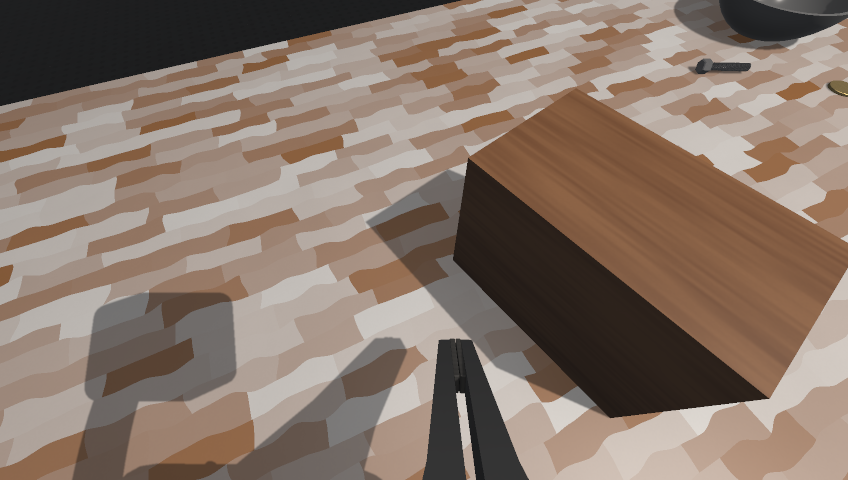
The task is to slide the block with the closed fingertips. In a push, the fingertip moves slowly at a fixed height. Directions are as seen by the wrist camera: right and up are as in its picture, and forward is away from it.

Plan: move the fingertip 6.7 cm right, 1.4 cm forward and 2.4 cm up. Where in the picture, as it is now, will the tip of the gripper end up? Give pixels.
(624, 273)

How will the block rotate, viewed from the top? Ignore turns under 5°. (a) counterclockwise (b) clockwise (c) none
a
